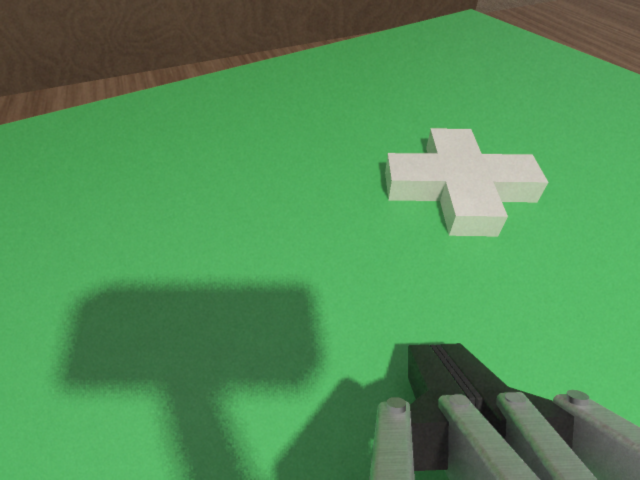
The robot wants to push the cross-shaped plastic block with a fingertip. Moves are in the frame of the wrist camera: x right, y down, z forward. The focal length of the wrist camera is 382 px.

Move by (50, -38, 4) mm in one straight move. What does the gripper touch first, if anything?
Nothing

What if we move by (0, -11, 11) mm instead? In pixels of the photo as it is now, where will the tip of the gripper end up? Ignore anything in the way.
(425, 322)

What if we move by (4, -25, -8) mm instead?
(453, 289)

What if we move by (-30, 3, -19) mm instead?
(353, 390)

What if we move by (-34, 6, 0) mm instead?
(335, 379)

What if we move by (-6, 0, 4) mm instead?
(413, 357)
